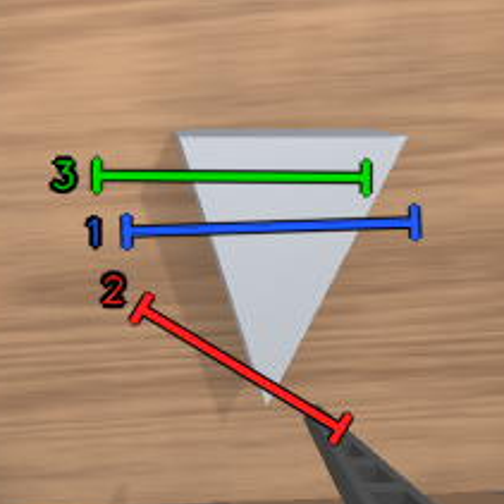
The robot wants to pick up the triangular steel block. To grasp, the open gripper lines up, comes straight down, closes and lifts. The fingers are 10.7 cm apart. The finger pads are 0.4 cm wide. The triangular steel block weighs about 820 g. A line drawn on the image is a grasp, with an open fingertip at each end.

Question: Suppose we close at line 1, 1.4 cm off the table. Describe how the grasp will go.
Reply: It's held firmly, and lifts cleanly.
